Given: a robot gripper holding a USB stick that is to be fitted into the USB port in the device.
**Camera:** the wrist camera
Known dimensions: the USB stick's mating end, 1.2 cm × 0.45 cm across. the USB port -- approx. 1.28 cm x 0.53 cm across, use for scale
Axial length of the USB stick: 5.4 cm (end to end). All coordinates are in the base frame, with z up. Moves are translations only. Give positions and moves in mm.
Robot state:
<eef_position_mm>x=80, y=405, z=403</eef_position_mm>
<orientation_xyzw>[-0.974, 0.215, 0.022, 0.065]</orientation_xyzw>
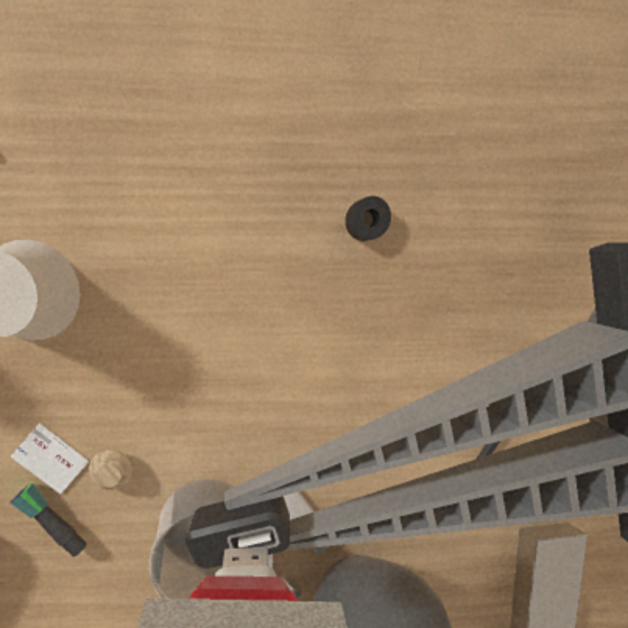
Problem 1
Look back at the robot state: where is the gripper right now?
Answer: x=80, y=405, z=403
